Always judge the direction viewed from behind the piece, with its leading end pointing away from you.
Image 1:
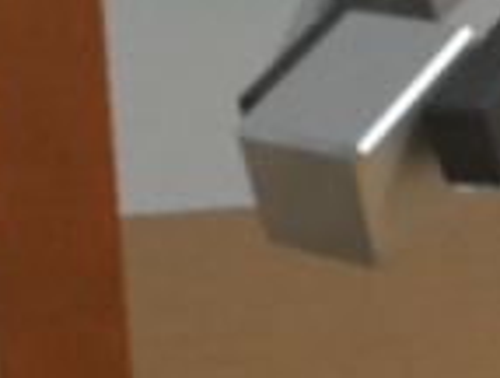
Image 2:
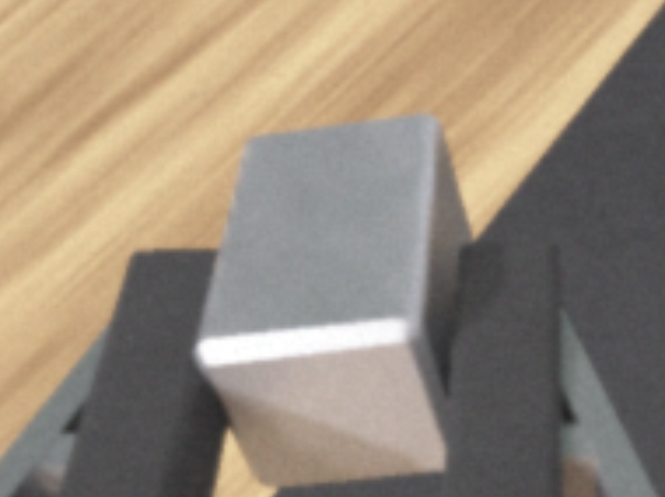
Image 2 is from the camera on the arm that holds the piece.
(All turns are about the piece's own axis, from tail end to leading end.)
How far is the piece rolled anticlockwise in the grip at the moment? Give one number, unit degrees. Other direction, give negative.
8
